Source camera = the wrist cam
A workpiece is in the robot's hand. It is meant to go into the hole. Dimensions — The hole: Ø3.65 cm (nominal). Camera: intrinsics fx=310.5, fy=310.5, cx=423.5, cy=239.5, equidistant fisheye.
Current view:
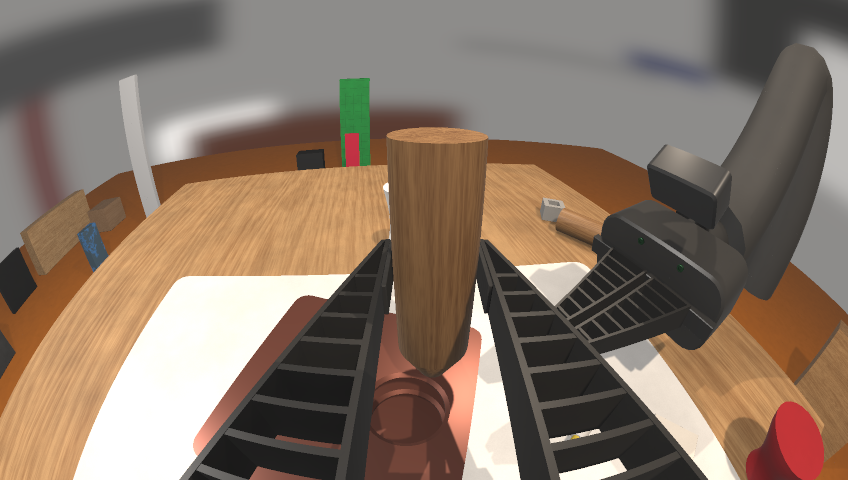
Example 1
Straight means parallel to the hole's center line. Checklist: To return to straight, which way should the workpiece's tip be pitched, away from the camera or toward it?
The tip should be pitched 2° away from the camera.
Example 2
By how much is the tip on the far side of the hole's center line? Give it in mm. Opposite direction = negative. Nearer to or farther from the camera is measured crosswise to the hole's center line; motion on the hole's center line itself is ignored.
20.6
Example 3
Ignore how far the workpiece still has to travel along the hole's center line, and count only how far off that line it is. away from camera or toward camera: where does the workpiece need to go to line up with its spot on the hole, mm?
toward camera, 20.6 mm
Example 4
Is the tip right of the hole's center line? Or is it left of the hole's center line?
Right
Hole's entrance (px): (405, 406)
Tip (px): (432, 367)
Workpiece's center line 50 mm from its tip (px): (434, 286)
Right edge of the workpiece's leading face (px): (445, 367)
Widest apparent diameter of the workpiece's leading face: 26 px
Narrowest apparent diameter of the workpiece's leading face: 20 px
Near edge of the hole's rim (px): (402, 441)
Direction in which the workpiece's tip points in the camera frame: [0.00, 0.88, 0.48]
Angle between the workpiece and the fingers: 90°
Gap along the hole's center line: 4.9 mm
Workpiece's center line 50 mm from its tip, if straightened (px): (439, 289)
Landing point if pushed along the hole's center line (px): (431, 372)
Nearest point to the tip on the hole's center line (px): (405, 401)
